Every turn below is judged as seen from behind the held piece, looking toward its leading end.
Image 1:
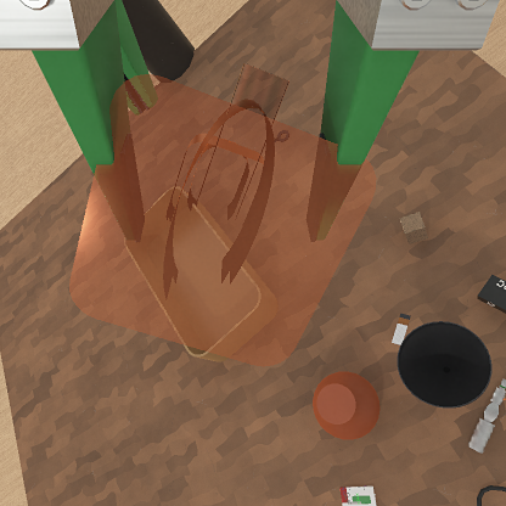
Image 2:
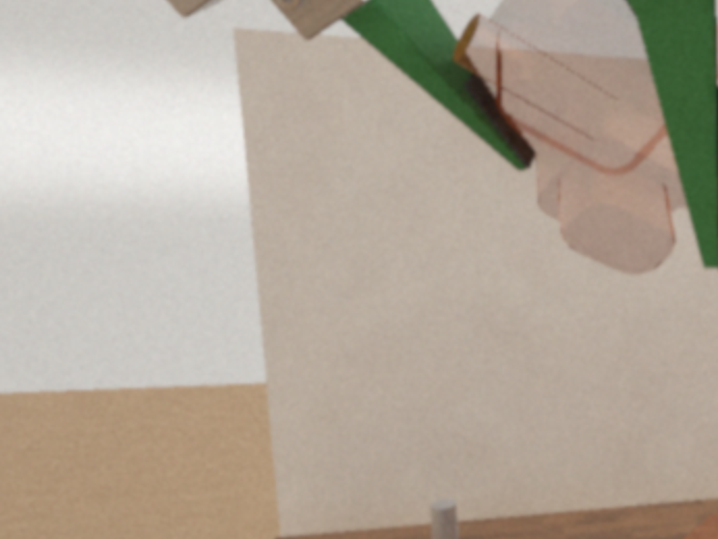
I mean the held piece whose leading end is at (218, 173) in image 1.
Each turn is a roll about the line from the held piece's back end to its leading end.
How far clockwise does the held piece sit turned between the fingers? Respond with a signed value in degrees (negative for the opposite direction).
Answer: 19.8
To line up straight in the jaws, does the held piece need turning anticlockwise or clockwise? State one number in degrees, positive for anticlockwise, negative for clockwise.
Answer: 19.8
